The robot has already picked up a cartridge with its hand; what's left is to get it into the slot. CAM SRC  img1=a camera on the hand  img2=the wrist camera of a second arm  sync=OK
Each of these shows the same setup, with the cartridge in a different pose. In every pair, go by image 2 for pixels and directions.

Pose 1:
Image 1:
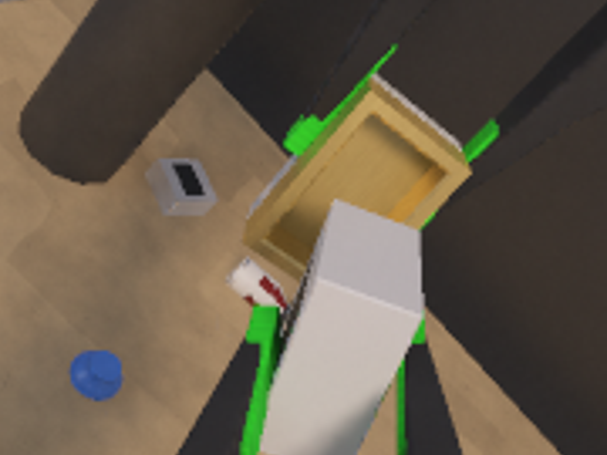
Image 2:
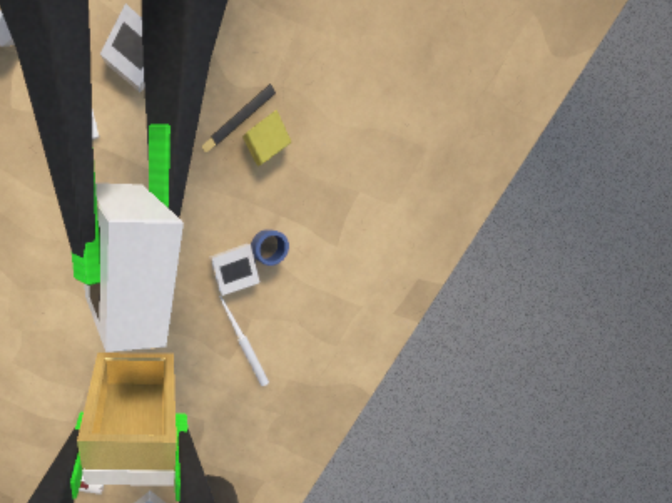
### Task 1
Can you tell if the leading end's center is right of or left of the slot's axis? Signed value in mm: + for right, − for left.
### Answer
-2.1
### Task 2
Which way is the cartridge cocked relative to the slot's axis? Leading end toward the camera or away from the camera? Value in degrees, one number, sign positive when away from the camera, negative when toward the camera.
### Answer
0
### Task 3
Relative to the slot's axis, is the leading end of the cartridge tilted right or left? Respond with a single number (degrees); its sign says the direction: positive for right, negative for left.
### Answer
-5
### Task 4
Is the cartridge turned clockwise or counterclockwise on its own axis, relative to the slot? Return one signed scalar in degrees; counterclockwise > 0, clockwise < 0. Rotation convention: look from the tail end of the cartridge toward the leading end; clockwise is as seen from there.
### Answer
+18
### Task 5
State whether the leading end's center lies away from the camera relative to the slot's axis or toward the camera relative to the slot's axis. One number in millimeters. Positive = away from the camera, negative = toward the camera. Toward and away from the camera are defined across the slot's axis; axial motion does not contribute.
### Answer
+8.0
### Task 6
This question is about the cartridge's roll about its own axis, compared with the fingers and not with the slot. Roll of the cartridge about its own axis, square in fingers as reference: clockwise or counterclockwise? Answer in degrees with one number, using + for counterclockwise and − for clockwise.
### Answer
-21

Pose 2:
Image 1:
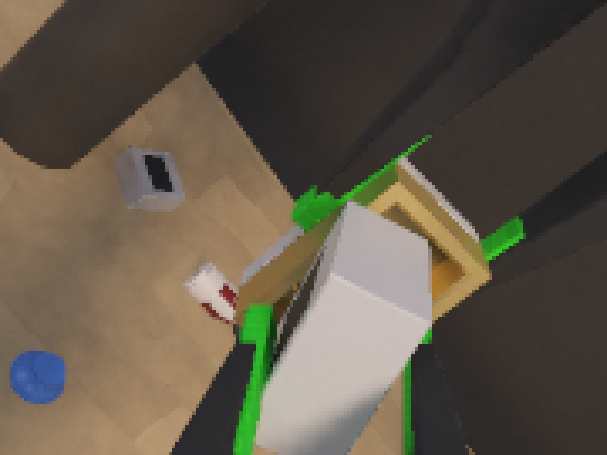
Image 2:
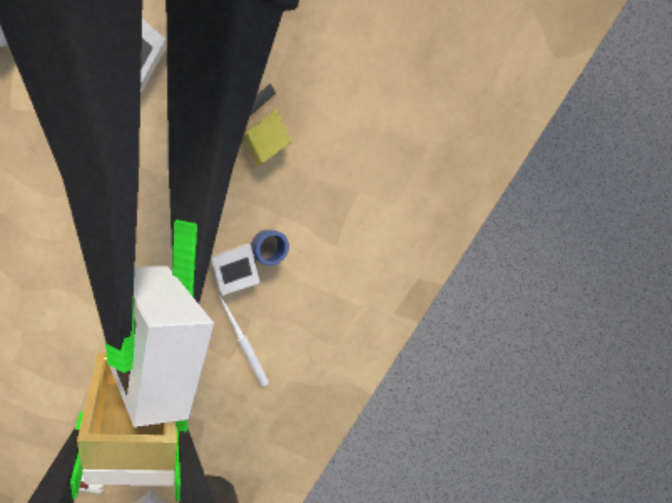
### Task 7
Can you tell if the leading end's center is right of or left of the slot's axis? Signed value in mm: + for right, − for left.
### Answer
+4.9
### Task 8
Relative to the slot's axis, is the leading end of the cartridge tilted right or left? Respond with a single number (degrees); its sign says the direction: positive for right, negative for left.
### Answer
-8
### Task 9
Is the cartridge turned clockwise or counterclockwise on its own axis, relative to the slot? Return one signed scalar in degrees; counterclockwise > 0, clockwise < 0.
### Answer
+20
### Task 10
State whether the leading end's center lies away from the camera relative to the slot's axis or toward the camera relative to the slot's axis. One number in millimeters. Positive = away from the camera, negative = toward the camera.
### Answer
-0.8
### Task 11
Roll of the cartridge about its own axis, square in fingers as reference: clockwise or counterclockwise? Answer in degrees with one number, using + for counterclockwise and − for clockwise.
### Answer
-28

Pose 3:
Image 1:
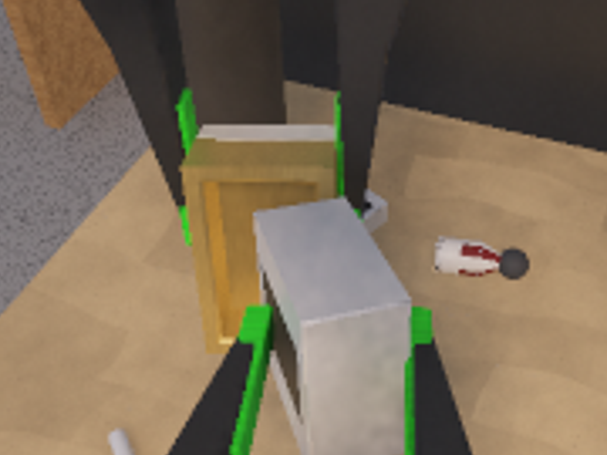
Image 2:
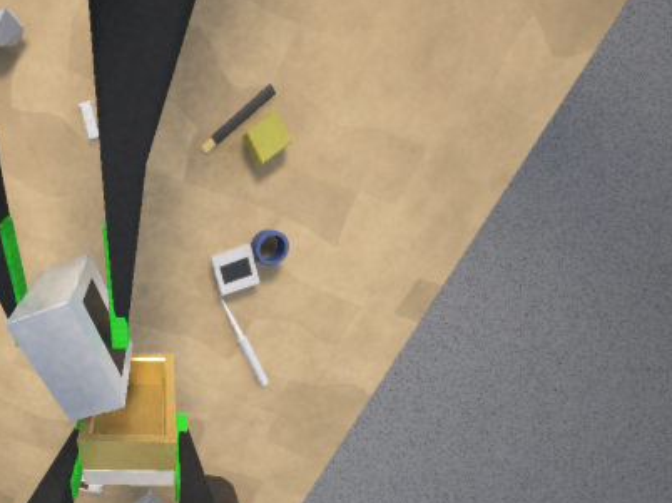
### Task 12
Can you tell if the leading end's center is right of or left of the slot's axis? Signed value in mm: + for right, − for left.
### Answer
-9.5
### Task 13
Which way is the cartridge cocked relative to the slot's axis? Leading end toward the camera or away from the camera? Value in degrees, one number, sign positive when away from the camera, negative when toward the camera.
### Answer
-5
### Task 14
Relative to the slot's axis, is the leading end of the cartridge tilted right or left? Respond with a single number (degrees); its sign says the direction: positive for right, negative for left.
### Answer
+20
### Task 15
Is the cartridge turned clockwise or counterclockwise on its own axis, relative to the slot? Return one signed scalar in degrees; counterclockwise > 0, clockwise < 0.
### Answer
0
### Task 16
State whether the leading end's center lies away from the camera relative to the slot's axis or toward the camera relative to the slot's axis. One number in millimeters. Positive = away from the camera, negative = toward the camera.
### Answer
-0.1
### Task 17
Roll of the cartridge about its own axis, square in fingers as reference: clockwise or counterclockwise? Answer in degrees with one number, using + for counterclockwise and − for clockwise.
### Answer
0

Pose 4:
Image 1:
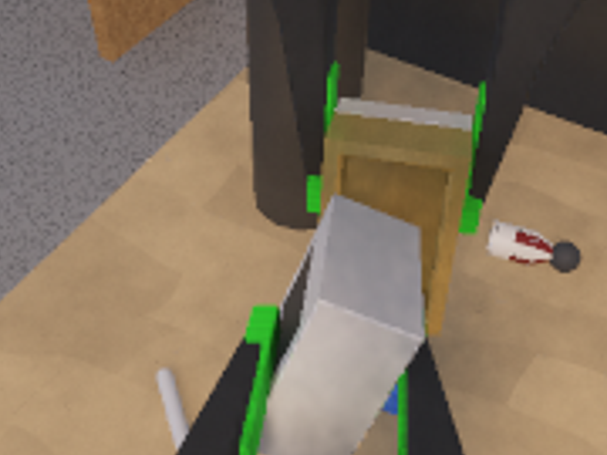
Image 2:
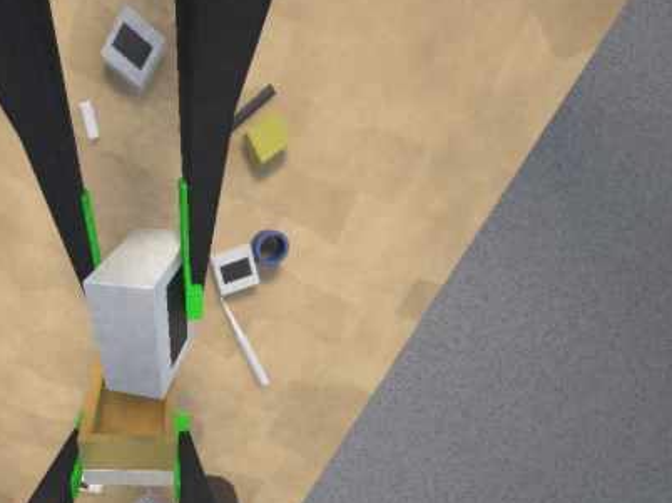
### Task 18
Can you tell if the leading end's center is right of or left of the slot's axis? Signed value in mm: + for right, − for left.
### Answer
+8.4
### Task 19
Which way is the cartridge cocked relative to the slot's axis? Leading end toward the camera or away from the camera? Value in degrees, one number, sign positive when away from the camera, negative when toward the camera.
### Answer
+2
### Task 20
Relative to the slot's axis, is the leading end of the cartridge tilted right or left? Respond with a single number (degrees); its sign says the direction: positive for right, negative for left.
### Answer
+5
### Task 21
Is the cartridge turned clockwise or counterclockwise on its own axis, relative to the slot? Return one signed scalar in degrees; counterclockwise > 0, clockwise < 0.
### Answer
-19
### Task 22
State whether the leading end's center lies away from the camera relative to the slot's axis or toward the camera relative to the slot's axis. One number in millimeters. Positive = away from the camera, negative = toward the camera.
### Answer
+0.7
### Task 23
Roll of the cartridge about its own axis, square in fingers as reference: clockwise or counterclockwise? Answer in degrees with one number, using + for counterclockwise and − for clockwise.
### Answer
-24

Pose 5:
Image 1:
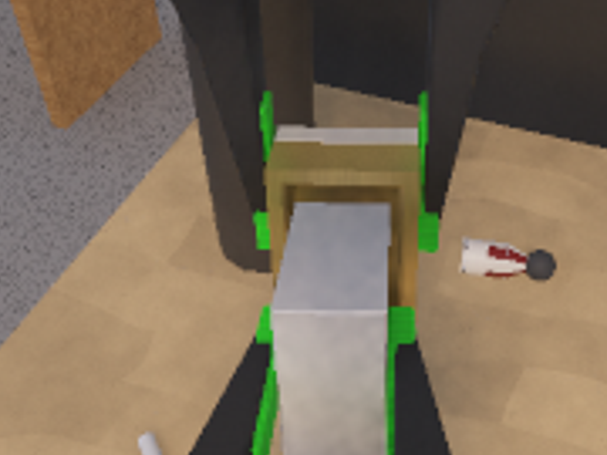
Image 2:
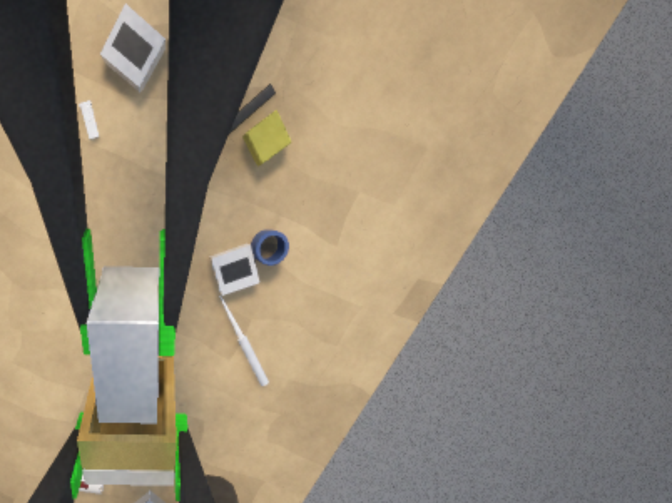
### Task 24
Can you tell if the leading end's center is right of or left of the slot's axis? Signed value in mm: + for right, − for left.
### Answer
0.0
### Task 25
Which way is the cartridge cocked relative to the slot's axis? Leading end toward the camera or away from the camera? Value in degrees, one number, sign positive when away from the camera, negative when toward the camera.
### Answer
0
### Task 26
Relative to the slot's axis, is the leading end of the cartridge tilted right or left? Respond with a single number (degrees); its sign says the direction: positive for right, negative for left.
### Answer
0
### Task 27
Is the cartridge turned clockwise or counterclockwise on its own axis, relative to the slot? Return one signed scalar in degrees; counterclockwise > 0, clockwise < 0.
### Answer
0
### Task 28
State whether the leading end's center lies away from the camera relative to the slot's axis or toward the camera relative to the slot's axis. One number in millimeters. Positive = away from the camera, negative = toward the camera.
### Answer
0.0
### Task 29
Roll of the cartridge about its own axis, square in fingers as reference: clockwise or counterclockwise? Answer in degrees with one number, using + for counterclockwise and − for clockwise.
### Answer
0
